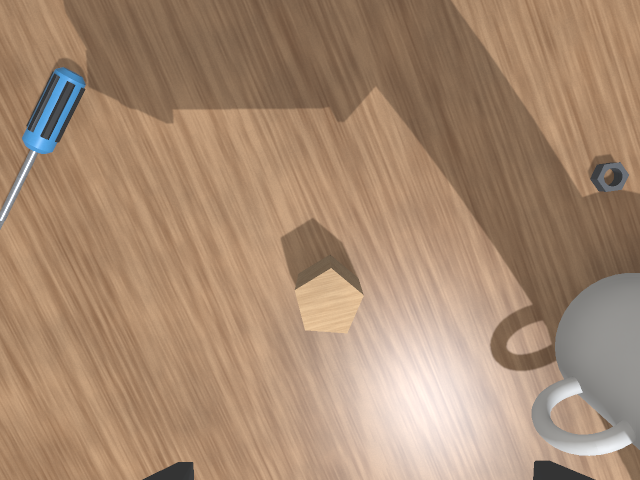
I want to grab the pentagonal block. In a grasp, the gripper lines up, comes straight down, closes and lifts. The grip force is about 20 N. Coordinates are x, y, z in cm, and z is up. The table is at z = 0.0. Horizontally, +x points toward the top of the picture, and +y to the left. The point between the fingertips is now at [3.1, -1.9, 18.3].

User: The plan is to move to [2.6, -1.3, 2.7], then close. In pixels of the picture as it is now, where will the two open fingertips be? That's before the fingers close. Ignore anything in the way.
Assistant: [253, 313] and [407, 312]

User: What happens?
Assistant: It's held firmly, and lifts cleanly.
